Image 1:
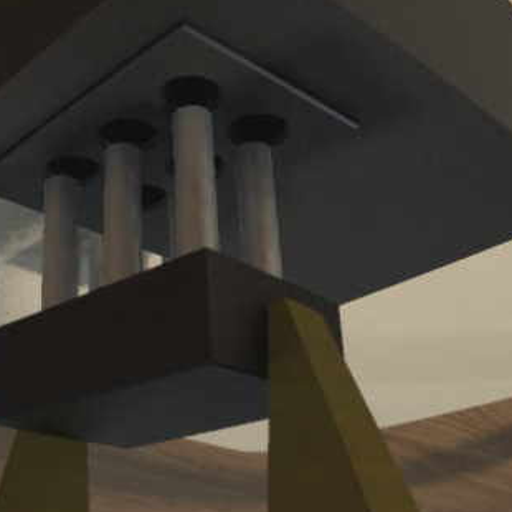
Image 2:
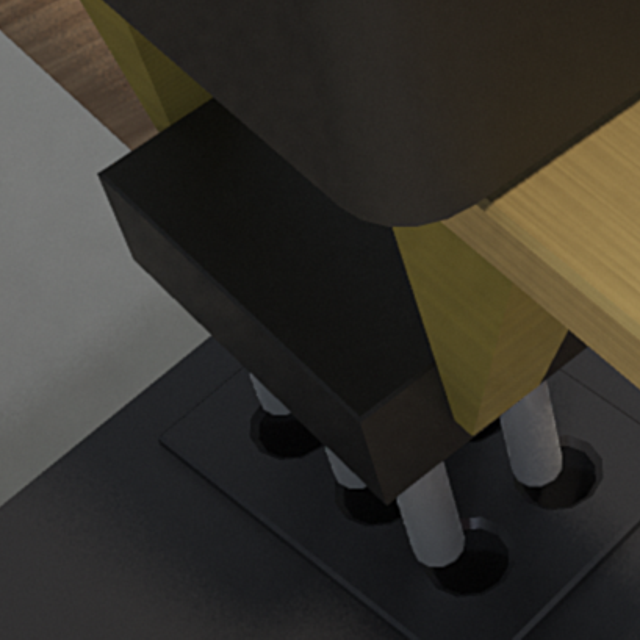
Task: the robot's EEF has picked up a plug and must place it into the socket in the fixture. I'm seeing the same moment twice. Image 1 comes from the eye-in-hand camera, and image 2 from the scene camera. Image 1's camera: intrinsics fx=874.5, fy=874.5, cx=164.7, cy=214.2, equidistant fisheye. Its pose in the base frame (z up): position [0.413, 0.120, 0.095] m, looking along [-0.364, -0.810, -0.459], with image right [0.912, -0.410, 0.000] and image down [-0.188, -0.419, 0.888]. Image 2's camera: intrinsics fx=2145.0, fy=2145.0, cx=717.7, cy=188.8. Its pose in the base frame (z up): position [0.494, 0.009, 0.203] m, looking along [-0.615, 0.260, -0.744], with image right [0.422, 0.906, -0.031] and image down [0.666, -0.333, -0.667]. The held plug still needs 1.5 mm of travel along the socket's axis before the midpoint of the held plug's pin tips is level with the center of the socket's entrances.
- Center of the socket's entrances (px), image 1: [162, 152]
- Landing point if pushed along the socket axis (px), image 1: [154, 158]
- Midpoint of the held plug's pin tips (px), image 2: [408, 429]
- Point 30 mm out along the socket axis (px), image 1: [162, 368]

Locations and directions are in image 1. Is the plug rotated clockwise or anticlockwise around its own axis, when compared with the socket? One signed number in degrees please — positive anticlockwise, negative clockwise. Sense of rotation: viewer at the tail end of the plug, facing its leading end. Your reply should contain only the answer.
-6

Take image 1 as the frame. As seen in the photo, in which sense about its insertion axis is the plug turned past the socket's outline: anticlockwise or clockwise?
clockwise
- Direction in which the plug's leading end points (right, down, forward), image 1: [-0.03, -0.90, 0.44]

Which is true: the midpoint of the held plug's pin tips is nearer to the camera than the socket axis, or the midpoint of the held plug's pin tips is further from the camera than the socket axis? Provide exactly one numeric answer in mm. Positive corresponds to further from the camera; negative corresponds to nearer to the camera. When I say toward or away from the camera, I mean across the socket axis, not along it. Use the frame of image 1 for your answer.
+1.4

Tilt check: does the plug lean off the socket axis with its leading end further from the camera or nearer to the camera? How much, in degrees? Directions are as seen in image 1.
Nearer, 1 degree

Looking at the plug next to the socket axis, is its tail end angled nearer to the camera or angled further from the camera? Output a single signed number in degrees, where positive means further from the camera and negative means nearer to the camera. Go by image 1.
+1
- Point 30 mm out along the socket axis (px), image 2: [377, 245]
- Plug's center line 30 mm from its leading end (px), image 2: [350, 232]
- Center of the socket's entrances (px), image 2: [424, 447]
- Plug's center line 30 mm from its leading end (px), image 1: [160, 385]
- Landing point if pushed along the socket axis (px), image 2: [410, 438]
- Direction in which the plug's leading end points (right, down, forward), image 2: [0.05, 0.64, 0.76]

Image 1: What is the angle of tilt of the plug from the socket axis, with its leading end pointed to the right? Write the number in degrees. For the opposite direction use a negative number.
-2

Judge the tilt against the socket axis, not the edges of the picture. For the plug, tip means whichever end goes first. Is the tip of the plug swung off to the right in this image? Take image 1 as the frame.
No.
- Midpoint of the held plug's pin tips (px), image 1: [154, 167]
